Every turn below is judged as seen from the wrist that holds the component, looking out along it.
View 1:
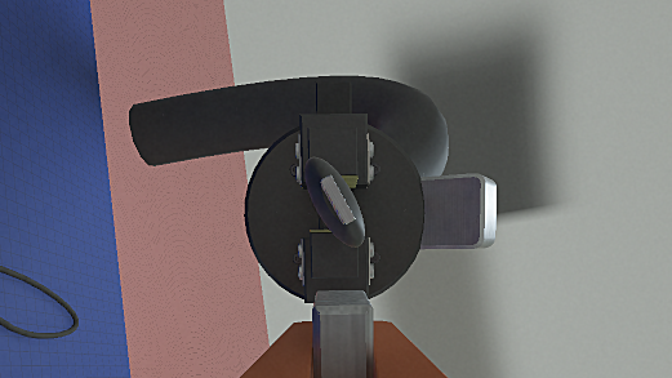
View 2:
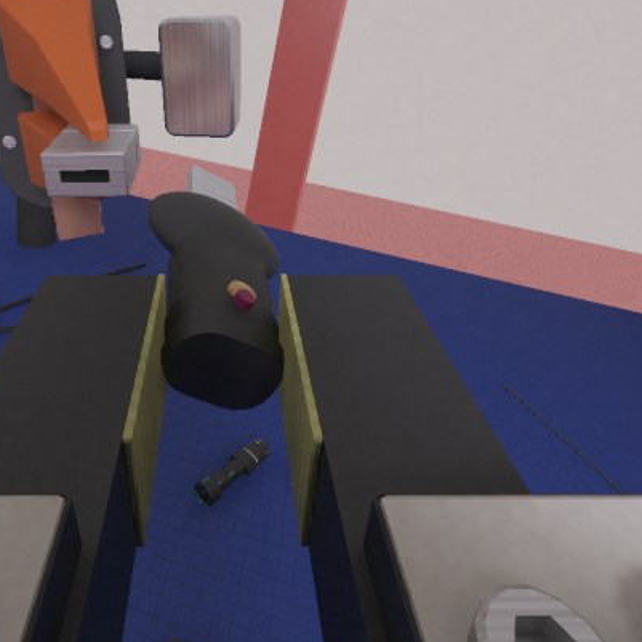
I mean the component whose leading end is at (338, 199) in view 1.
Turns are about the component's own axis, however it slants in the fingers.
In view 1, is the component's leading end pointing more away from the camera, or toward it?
Toward
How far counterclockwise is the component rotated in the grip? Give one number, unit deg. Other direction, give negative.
-29
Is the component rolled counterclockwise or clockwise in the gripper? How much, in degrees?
Clockwise, 29°
